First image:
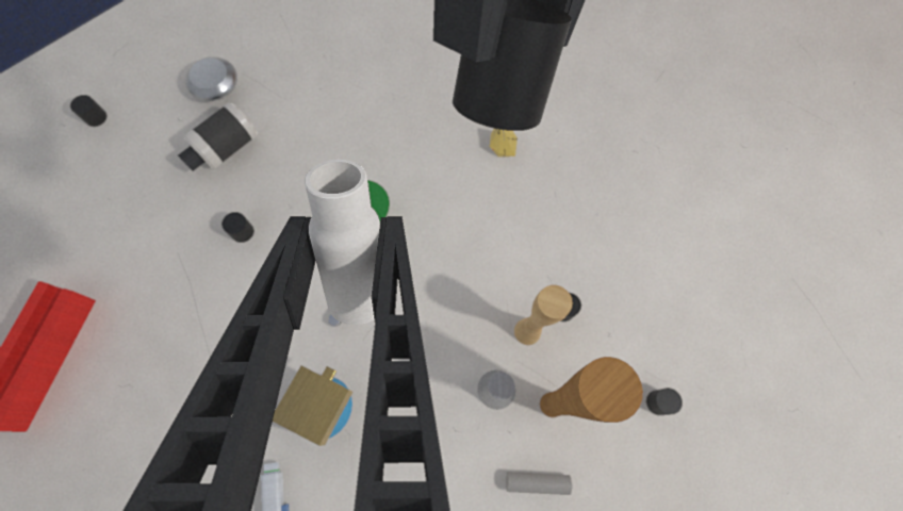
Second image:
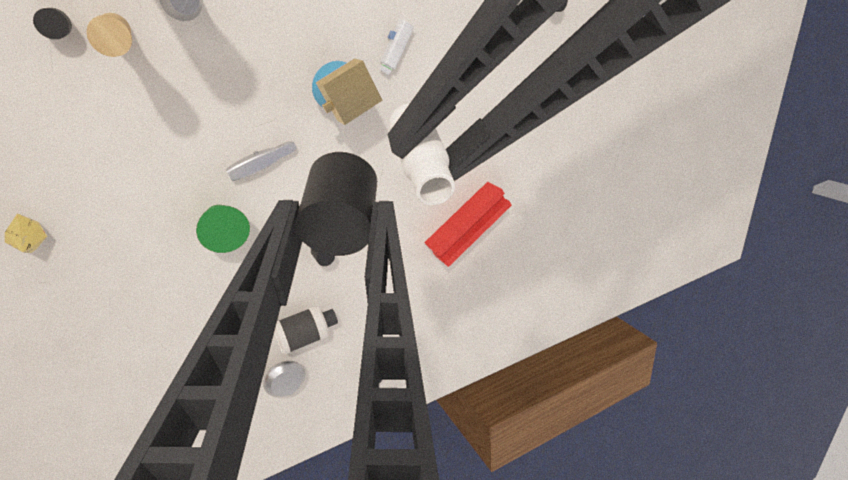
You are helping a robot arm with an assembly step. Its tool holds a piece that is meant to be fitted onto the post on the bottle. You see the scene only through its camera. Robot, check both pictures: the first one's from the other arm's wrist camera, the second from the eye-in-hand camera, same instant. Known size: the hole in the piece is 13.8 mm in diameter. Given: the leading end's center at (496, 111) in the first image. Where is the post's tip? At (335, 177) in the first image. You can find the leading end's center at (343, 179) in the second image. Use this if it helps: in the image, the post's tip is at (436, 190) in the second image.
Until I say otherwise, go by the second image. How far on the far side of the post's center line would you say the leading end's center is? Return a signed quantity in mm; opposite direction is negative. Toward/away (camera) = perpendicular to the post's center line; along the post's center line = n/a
-21.5

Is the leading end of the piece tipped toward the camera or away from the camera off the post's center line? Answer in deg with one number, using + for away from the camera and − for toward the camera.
2

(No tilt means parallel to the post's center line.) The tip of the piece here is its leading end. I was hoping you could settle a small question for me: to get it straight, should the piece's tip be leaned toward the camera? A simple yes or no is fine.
Yes

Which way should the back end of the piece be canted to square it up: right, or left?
It should be canted right.

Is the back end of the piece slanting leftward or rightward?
It slants leftward.
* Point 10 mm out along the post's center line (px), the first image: (327, 134)
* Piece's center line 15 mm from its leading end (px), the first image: (516, 29)
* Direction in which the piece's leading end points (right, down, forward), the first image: [-0.18, 0.78, 0.61]
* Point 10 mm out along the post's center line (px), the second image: (444, 211)
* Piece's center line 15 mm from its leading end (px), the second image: (335, 219)
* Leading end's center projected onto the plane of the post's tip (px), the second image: (339, 155)
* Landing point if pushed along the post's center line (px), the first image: (492, 156)

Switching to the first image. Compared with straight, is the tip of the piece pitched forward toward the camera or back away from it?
The tip is pitched forward toward the camera.

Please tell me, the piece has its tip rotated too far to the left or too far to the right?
Too far to the left.

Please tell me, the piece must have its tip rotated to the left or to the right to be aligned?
To the right.
